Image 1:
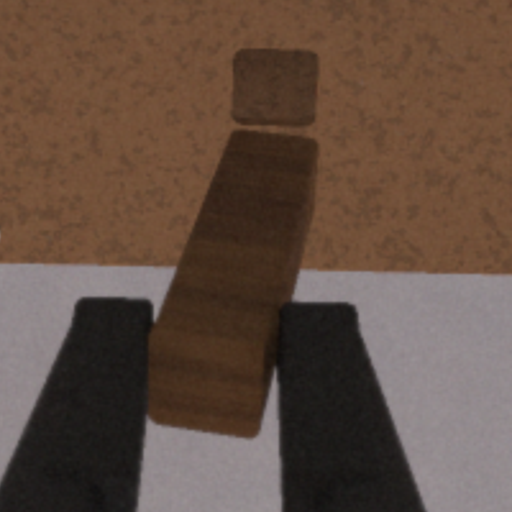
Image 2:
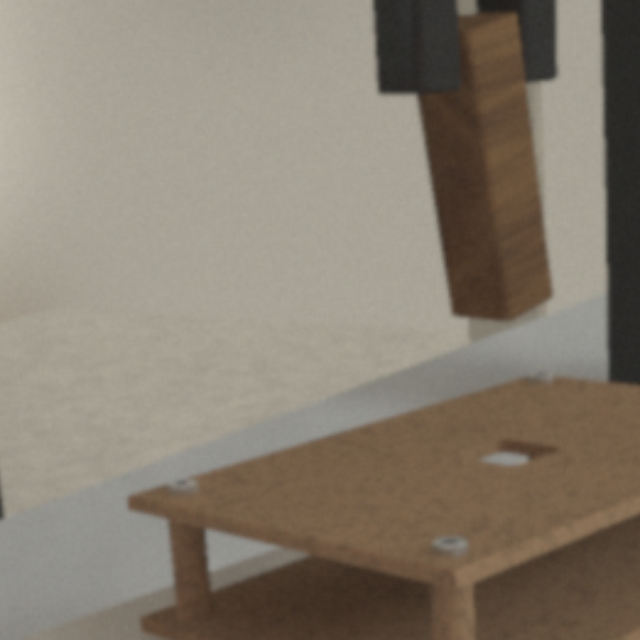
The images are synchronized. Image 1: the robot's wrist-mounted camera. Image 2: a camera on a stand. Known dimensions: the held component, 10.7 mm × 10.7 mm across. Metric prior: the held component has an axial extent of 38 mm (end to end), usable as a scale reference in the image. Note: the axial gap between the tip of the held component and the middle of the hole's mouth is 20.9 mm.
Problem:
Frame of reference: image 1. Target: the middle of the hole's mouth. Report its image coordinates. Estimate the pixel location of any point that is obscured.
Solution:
(275, 87)

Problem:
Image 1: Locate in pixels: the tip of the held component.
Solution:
(272, 172)

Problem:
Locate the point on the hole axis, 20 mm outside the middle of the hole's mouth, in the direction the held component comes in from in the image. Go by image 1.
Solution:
(278, 164)

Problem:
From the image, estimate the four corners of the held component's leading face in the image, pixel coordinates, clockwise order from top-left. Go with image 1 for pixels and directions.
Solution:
(230, 127), (319, 138), (314, 216), (227, 205)

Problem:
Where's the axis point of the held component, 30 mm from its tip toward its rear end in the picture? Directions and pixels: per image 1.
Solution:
(221, 332)

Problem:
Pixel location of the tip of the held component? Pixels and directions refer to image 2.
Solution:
(502, 305)

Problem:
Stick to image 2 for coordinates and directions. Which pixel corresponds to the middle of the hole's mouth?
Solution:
(506, 451)

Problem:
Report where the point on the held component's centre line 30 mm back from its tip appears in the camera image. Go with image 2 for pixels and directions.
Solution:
(470, 84)

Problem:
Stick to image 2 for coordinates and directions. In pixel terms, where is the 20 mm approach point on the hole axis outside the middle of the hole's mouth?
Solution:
(502, 310)

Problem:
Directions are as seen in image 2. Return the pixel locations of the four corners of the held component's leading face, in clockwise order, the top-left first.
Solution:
(448, 315), (496, 289), (556, 295), (509, 322)

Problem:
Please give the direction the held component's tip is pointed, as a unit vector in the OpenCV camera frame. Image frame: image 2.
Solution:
[0.18, 0.88, 0.45]

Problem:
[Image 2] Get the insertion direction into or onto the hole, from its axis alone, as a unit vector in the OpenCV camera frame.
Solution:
[0.06, 0.94, 0.32]

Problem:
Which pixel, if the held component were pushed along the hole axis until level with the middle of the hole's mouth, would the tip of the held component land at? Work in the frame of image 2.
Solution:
(507, 453)

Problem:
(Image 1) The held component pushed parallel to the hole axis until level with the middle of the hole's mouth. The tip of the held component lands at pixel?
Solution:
(269, 92)

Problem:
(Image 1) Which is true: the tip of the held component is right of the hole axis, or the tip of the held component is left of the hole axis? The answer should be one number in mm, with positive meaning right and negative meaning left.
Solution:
-1

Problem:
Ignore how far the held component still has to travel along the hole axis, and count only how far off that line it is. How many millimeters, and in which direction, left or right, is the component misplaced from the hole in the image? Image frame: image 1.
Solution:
1 mm, left

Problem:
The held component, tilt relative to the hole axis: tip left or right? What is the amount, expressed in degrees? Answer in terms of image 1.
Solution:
right, 11°
